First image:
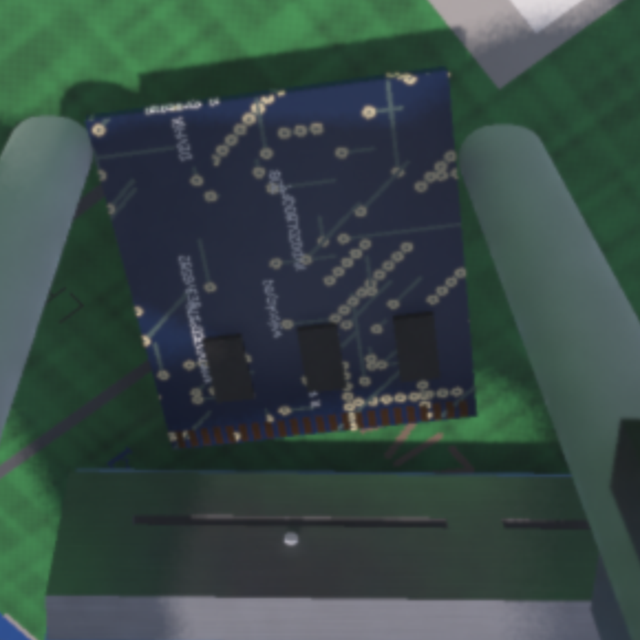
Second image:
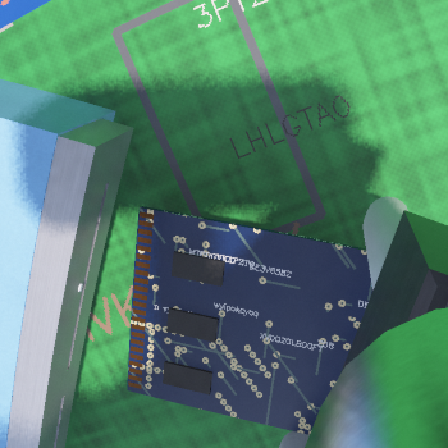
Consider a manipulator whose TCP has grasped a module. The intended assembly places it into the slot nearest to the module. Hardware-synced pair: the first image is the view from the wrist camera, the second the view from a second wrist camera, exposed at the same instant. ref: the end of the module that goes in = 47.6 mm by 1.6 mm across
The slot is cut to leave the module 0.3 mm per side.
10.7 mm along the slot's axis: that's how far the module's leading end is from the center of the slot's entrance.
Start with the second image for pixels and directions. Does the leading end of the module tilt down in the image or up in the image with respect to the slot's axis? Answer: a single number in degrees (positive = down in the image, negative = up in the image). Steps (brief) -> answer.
Leading end at [132, 302]
50 mm back along its center line: [334, 346]
If it were straight, that would be at [328, 365]
The difference has a component of 19.2 px up in the image
At about 4.24 px/mm, that's 19.2 / 4.24 = 4.5 mm
Its tail end leans asin(4.5 / 50) = 5° that way, so its leading end points down in the image
Answer: 5
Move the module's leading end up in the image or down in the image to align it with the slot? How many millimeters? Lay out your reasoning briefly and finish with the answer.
Leading end at [132, 302], slot at [85, 281]
Gap along the axis ≈ 10.7 mm
Pushed straight in, it lands at [92, 288]
Its miss has a component of 5.0 px down in the image
Scale that way ≈ 4.23 px/mm
Offset = 5.0 / 4.23 = 1.2 mm
Answer: 1.2 mm up
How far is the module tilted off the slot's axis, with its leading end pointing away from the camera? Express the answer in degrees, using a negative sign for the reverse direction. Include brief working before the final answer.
If it were straight, the module would be seen about 81° from end-on
It's seen about 69° from end-on
Its tail end leans 81 - 69 = 12° towards the camera, so its leading end points away from the camera
Answer: 12
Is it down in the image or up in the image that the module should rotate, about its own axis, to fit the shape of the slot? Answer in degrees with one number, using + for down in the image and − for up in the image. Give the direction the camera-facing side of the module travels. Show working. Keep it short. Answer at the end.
Across its leading end, its midline runs from [128, 387] to [139, 208]
Matched to the slot, that would run from [129, 386] to [138, 209]
So it's rolled about 1° up in the image
Answer: 1
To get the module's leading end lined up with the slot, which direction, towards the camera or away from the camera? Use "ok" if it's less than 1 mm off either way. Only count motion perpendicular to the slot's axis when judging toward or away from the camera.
Towards
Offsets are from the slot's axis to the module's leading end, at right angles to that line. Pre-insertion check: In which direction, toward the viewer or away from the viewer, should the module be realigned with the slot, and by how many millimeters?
Toward the viewer, 9.7 mm
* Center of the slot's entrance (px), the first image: [289, 521]
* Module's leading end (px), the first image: [323, 430]
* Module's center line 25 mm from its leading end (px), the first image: [301, 307]
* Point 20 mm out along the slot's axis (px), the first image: [293, 412]
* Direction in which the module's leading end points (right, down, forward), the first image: [0.17, 0.85, 0.50]
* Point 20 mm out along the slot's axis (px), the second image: [166, 308]
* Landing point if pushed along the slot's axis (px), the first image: [320, 486]
